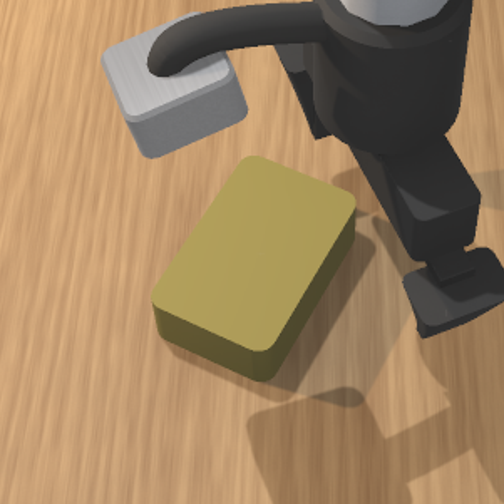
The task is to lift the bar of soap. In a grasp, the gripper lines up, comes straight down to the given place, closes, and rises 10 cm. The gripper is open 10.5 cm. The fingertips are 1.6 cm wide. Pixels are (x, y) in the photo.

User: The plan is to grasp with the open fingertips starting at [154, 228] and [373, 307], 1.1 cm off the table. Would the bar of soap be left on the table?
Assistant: No
